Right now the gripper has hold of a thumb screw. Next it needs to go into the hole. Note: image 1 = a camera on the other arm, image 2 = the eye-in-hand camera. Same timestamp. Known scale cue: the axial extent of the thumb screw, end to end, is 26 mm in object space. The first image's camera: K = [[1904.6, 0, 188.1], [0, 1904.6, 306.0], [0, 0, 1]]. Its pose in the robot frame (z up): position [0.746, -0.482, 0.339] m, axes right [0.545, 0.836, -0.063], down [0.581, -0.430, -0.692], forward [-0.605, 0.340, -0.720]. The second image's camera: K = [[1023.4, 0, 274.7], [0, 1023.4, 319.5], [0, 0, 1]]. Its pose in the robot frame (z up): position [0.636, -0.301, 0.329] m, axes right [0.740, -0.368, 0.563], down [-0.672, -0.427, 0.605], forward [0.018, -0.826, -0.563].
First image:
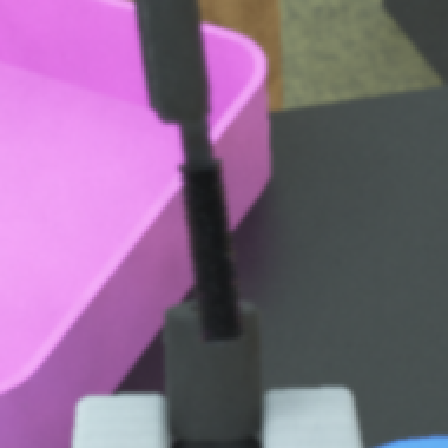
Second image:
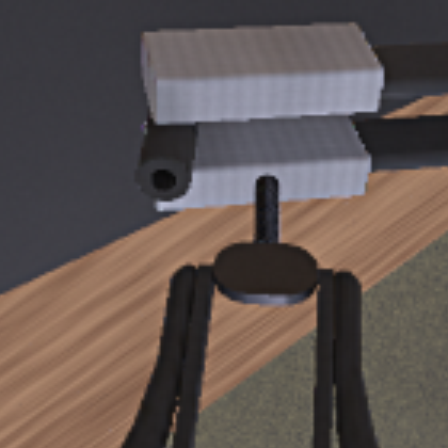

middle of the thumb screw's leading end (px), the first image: [223, 340]
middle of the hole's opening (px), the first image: [211, 307]
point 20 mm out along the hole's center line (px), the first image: [203, 90]
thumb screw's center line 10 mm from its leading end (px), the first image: [207, 223]
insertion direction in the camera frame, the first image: [0.04, 0.98, 0.18]
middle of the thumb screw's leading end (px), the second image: [267, 183]
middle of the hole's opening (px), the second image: [163, 180]
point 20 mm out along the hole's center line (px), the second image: [149, 258]
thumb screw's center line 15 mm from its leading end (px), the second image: [266, 248]
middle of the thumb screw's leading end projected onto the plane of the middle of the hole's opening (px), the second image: [267, 182]
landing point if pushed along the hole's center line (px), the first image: [223, 343]

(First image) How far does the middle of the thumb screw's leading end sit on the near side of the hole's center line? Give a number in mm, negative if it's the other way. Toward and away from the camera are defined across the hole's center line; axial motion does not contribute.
17

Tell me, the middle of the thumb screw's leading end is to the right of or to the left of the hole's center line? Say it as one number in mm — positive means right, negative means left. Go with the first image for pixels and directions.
1

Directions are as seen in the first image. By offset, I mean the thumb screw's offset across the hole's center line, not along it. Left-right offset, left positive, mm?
-1 mm

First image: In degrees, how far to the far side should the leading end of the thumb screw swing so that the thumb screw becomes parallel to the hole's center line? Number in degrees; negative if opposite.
-1

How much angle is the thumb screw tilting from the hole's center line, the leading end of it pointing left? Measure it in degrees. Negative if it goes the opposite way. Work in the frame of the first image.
-5
